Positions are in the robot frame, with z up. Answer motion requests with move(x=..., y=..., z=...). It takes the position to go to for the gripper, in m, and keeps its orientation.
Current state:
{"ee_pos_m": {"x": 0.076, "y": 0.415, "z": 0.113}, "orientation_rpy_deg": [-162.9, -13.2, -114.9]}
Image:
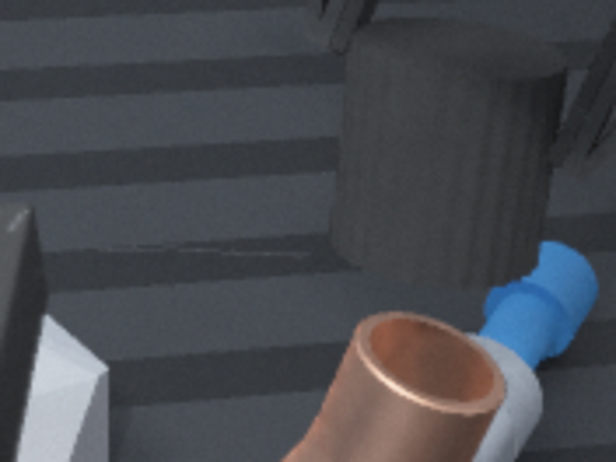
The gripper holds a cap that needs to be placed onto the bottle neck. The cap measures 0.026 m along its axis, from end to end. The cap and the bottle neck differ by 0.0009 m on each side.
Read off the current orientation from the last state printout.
[-162.9, -13.2, -114.9]
